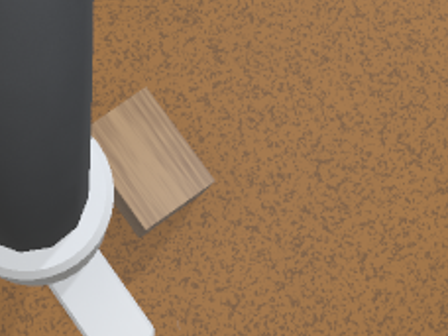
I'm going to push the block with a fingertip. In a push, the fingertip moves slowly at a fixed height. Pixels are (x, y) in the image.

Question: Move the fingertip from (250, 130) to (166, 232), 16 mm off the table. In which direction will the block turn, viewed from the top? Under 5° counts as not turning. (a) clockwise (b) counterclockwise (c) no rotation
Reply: a
